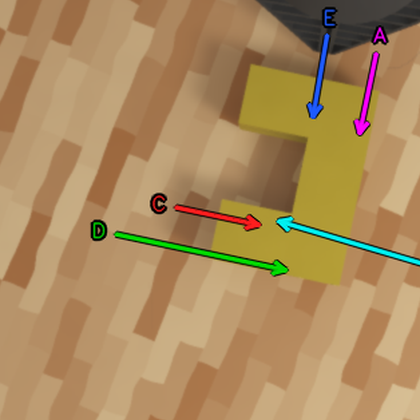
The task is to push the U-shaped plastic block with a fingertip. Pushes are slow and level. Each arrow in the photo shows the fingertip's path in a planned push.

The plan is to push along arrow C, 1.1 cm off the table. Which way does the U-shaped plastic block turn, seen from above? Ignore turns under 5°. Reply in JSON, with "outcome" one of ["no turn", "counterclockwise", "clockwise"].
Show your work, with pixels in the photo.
The push goes from [176, 207] to [258, 224].
In the photo, it goes mostly right.
The center of mass is at [302, 178].
The push's line passes below the center of mass.
Pushing right, below the center of mass, turns it counterclockwise.
Answer: {"outcome": "counterclockwise"}
